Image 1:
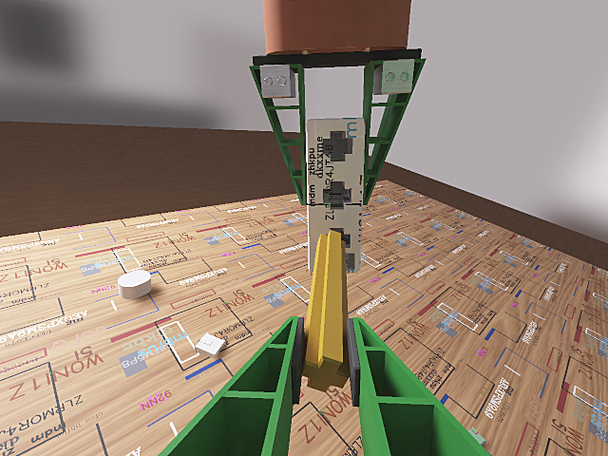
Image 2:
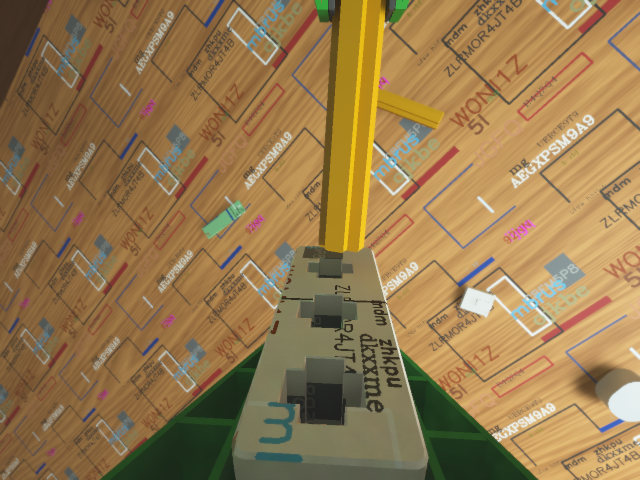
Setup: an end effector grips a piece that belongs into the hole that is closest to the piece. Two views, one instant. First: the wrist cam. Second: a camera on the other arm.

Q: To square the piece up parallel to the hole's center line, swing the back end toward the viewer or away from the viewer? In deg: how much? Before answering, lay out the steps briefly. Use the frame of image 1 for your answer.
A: Tip at (331, 241)
50 mm back along its center line: (328, 289)
If it were straight, that would be at (333, 275)
The difference has a component of 14.5 px away from the viewer
At about 1.94 px/mm, that's 14.5 / 1.94 = 7.5 mm
Its back end leans asin(7.5 / 50) = 9° that way, so its tip points toward the viewer
Final answer: 9° toward
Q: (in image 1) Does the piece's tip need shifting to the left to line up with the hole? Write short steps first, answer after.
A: Tip at (331, 241), hole at (336, 241)
Gap along the axis ≈ 9.7 mm
Pushed straight in, it lands at (330, 236)
Its miss has a component of 5.6 px to the left
Scale that way ≈ 1.52 px/mm
Offset = 5.6 / 1.52 = 3.7 mm
Final answer: no
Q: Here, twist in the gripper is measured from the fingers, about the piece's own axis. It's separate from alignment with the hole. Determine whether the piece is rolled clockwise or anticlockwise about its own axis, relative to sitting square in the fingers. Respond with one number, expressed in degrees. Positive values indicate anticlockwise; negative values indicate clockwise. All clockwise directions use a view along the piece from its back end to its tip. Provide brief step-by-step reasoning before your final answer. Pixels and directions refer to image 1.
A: Across its tip, its midline runs from (320, 237) to (341, 245)
Square in the fingers, that would run from (319, 241) to (342, 241)
So it's rolled about 20° clockwise
Final answer: -20
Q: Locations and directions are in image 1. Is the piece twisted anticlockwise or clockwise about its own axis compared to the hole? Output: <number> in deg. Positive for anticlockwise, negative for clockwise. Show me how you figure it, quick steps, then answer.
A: Across its tip, its midline runs from (320, 237) to (341, 245)
Matched to the hole, that would run from (319, 241) to (342, 241)
So it's rolled about 20° clockwise
Final answer: -20
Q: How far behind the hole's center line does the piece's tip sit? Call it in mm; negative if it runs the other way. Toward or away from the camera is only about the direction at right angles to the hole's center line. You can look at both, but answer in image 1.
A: -3.4
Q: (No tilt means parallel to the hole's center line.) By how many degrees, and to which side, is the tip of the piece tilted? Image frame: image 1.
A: 3° to the right
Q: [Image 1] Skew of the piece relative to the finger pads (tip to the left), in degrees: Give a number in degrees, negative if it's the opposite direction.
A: -2
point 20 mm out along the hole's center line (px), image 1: (338, 251)
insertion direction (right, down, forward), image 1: [0.07, -0.27, 0.96]
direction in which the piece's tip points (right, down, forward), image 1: [0.11, -0.42, 0.90]
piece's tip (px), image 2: (340, 248)
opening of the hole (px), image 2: (330, 267)
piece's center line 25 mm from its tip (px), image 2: (346, 181)
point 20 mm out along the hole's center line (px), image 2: (331, 219)
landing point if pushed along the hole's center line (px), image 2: (340, 270)
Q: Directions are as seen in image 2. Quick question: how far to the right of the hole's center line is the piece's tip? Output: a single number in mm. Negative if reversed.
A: 4.0
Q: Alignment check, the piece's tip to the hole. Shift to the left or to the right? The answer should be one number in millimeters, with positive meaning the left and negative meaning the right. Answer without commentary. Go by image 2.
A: 4.0
